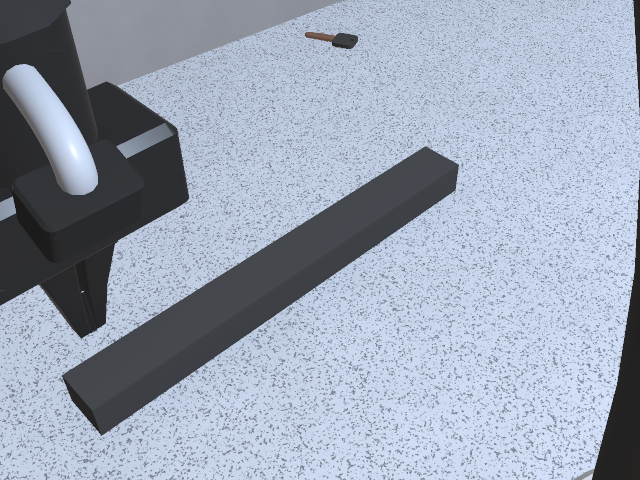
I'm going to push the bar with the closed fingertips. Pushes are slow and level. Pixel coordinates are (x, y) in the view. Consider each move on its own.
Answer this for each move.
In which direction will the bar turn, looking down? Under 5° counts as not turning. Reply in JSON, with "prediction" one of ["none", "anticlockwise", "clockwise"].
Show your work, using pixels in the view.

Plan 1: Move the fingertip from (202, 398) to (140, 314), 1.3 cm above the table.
Center of mass: (288, 268)
Looking along the push, its line passes 8.7 cm left of the center of mass.
Pushing on the left turns it clockwise.
Answer: {"prediction": "clockwise"}

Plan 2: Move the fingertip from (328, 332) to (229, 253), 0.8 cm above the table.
Center of mass: (288, 268)
Looking along the push, its line passes 1.5 cm left of the center of mass.
Pushing on the left turns it clockwise.
Answer: {"prediction": "clockwise"}

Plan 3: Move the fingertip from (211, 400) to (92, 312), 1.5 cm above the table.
Center of mass: (288, 268)
Looking along the push, its line passes 9.7 cm left of the center of mass.
Pushing on the left turns it clockwise.
Answer: {"prediction": "clockwise"}
